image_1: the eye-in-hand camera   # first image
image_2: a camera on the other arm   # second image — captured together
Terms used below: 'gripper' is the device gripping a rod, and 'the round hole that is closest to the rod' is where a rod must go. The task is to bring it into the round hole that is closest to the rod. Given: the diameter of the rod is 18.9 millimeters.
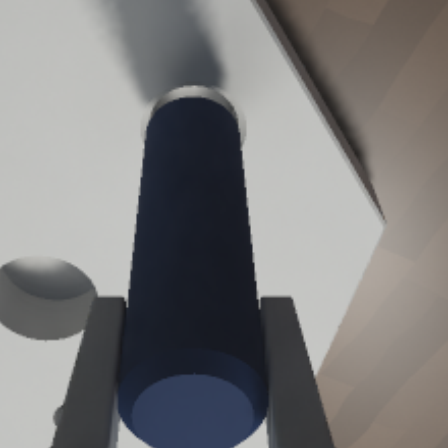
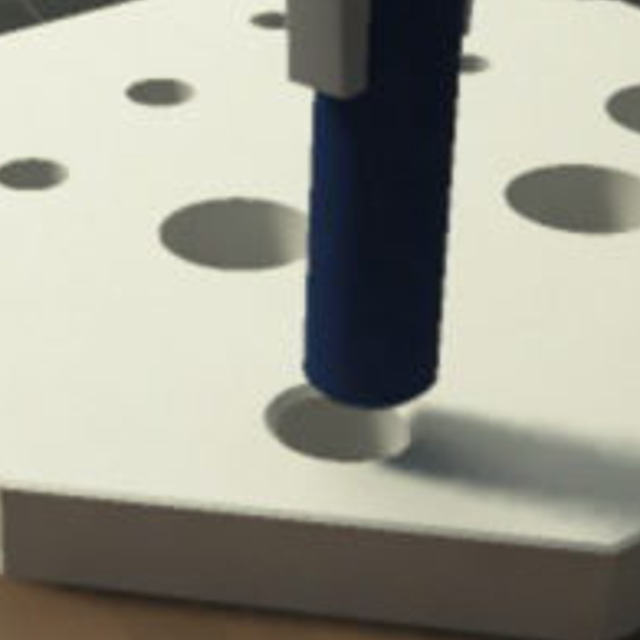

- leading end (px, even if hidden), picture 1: (192, 132)
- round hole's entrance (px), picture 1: (193, 129)
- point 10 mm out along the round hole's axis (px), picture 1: (193, 155)
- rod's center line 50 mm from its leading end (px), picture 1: (192, 318)
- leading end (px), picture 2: (369, 382)
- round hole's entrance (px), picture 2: (343, 419)
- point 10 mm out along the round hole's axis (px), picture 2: (346, 359)
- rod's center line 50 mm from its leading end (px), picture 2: (387, 53)
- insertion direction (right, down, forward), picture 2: [0.04, 0.87, 0.49]
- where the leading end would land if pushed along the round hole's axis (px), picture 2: (366, 429)
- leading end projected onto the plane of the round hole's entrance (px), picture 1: (192, 113)

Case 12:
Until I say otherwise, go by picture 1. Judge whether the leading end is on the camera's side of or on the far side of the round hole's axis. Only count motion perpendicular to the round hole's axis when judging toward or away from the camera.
camera's side

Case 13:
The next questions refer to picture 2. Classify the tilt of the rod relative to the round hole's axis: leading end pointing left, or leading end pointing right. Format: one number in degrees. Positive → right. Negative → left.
0

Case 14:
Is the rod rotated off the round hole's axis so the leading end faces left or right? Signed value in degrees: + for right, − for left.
0
